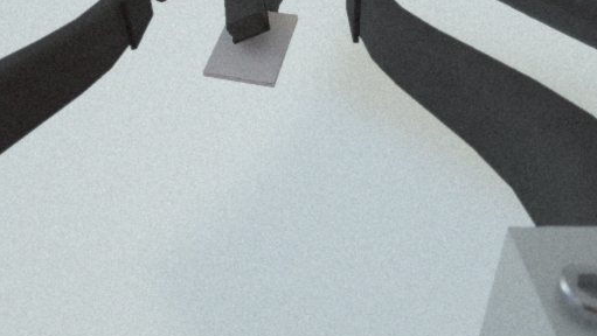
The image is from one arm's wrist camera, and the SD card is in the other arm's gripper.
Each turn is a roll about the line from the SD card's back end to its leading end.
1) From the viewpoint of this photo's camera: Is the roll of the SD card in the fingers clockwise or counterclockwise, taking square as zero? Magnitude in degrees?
17° clockwise
